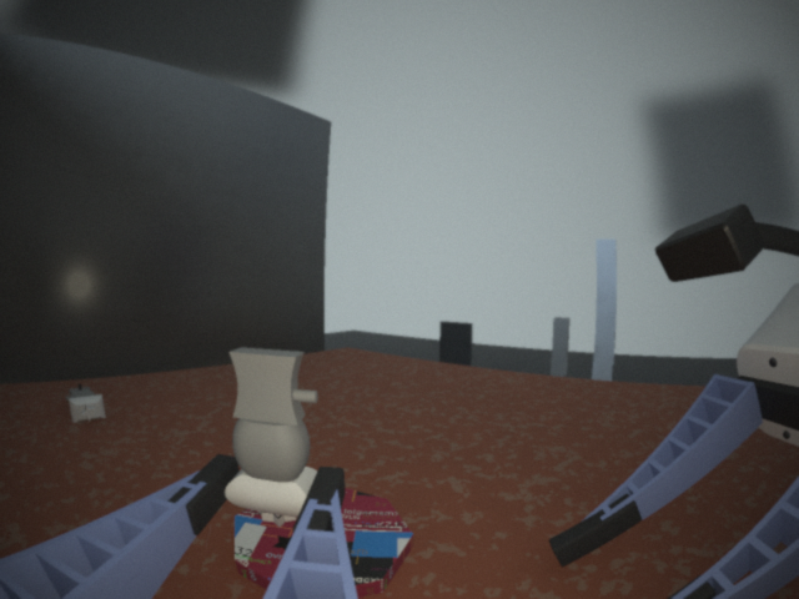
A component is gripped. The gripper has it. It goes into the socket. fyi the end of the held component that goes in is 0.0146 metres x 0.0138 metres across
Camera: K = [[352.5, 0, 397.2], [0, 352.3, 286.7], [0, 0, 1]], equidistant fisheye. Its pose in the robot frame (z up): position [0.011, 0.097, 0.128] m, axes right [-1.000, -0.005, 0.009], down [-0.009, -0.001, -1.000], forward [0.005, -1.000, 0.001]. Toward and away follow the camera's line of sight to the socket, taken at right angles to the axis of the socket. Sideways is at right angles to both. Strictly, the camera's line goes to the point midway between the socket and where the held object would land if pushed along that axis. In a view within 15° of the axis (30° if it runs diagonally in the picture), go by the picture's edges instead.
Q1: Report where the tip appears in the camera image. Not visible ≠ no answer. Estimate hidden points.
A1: (279, 517)

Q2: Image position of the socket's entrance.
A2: (287, 543)

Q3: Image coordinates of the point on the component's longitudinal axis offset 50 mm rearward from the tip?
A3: (269, 413)

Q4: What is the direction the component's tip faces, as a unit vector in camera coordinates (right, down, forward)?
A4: [-0.03, 1.00, -0.01]

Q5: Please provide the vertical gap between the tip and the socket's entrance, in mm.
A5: 19.2 mm

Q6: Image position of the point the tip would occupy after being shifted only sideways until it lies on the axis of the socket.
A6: (282, 512)

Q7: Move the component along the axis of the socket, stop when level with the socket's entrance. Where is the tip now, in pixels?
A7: (284, 548)

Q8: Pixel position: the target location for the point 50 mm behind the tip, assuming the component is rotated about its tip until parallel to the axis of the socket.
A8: (266, 414)

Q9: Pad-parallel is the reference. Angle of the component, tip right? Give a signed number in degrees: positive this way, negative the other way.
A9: -1

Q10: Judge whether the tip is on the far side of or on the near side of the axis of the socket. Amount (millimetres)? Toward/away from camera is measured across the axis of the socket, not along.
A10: Near side, 3.9 mm

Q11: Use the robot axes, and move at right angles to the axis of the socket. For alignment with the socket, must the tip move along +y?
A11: No

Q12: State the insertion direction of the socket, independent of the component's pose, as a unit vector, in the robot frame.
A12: [0.00, 0.00, -1.00]

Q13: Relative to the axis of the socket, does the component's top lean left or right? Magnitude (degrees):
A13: Right, 1°

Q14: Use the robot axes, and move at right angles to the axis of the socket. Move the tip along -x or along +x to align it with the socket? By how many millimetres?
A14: -x, 0.2 mm

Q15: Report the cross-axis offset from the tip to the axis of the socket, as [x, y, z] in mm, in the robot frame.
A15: [-0.2, -4.3, 0.0]
